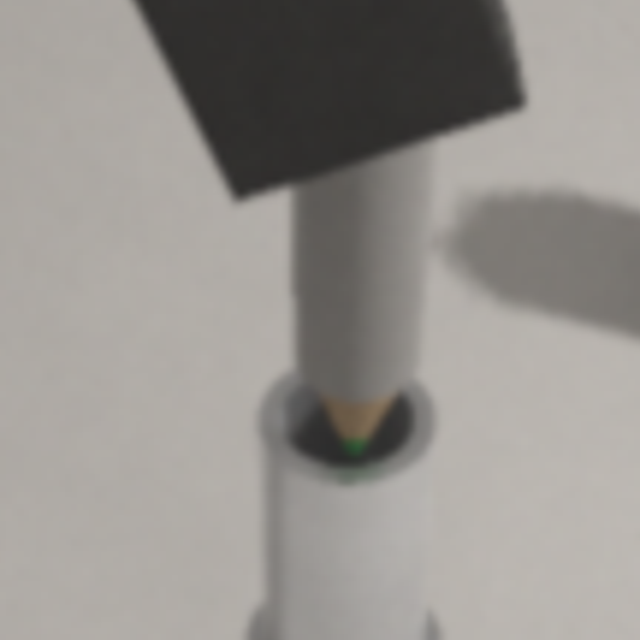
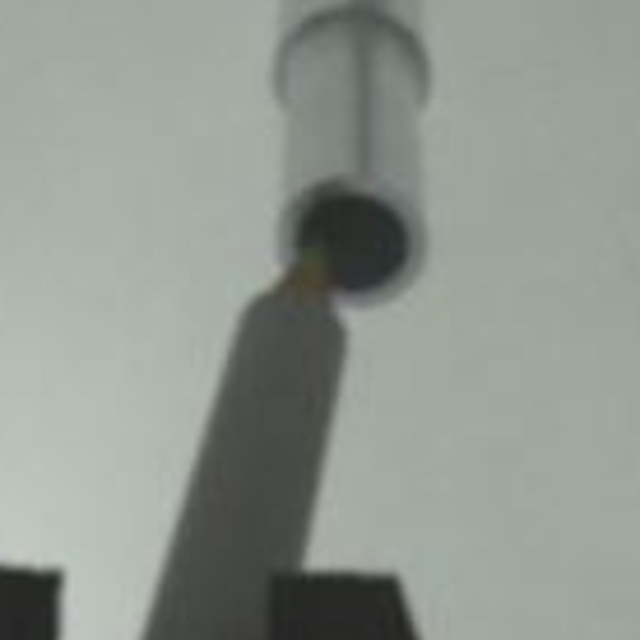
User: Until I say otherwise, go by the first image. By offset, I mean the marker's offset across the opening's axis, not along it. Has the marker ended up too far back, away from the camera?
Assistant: No
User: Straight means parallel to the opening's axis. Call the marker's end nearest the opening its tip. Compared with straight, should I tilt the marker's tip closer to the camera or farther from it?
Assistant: Closer to the camera.
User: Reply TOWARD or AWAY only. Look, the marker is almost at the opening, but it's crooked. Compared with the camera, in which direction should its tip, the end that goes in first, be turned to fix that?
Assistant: TOWARD
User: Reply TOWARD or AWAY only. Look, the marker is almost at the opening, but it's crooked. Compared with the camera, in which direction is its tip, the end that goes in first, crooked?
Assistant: AWAY
